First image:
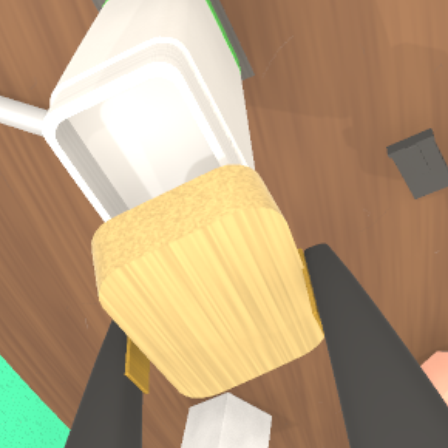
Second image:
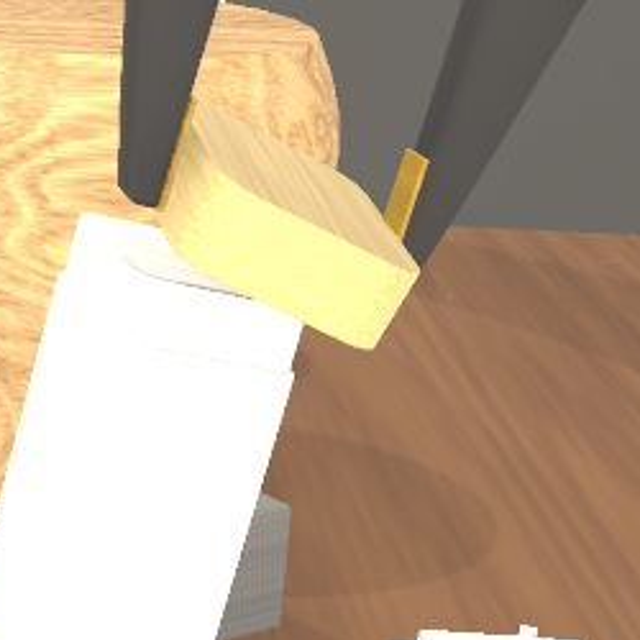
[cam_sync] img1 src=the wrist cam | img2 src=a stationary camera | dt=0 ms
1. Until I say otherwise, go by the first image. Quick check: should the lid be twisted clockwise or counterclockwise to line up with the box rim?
counterclockwise

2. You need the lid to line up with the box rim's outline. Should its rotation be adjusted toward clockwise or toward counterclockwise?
It should be adjusted toward counterclockwise.

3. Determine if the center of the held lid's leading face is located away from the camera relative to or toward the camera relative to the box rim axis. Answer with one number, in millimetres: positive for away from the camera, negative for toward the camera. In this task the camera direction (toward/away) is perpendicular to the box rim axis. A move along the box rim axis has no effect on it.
19.9

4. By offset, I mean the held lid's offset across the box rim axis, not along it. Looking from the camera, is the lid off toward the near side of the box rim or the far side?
Far side

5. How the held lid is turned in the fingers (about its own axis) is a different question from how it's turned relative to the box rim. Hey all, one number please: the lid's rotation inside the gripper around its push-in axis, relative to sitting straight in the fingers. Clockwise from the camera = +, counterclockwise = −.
5°

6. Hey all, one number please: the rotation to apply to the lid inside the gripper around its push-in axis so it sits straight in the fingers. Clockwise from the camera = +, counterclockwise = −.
-5°

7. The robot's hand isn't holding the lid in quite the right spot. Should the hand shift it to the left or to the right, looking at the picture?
It should shift it to the left.

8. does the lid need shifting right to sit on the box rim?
no

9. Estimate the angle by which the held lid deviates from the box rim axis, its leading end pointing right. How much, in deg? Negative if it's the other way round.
-14

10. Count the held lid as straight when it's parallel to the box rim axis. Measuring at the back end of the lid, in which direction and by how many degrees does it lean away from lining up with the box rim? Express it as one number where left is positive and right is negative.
-14°
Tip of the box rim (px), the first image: (153,177)
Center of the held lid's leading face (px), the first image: (208,273)
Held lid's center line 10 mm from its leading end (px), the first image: (221,305)
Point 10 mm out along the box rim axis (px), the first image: (149,205)
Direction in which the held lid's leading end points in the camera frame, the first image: [-0.28, -0.59, 0.75]
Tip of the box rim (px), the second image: (190,259)
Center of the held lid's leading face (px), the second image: (250,255)
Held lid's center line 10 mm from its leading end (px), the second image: (281,201)
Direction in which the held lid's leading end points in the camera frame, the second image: [-0.48, 0.80, 0.36]
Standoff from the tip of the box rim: 7.3 mm
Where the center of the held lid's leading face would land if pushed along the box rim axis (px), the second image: (238,298)
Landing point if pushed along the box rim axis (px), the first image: (208,251)

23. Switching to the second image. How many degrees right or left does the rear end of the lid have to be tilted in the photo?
14° left.

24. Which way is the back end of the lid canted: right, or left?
It's canted right.
